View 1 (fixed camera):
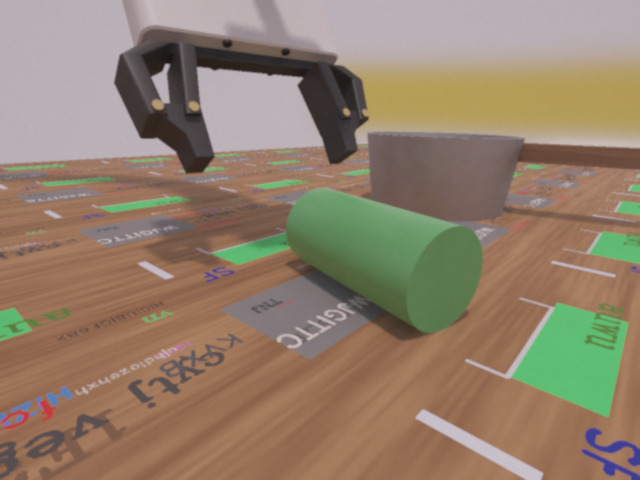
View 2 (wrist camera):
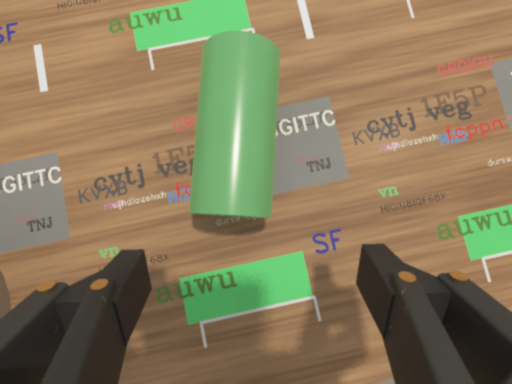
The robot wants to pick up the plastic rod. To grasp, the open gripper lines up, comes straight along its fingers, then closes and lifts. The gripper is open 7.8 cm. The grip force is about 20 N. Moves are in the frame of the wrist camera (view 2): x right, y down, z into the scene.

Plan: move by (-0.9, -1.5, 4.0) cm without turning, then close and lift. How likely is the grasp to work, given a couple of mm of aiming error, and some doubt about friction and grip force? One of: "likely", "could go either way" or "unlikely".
likely
